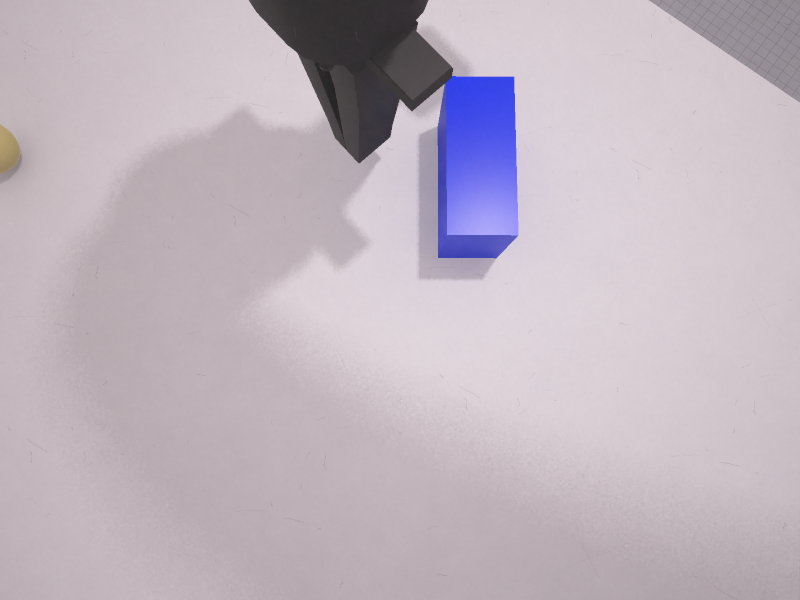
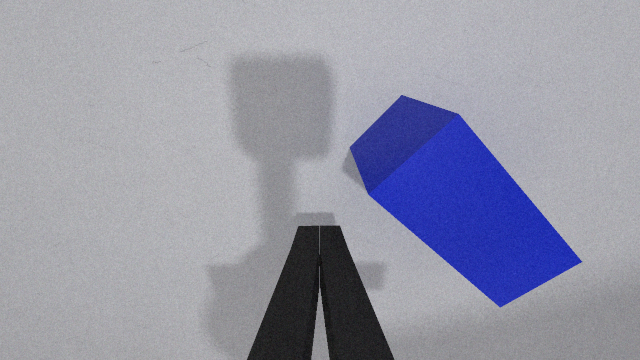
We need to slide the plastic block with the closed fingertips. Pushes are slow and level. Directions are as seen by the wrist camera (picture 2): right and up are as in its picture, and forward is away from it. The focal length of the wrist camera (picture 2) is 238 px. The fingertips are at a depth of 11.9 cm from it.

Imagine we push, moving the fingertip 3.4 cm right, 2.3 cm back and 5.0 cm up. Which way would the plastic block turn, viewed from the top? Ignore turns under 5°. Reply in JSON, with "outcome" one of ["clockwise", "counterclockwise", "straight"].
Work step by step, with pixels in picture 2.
The push goes from (319, 244) to (404, 136).
In picture 2, it goes mostly up.
The center of mass is at (448, 196). Projected to the push's height, it's at (444, 192).
The push's line passes left of the center of mass.
Pushing up, left of the center of mass, turns it clockwise.
Answer: {"outcome": "clockwise"}
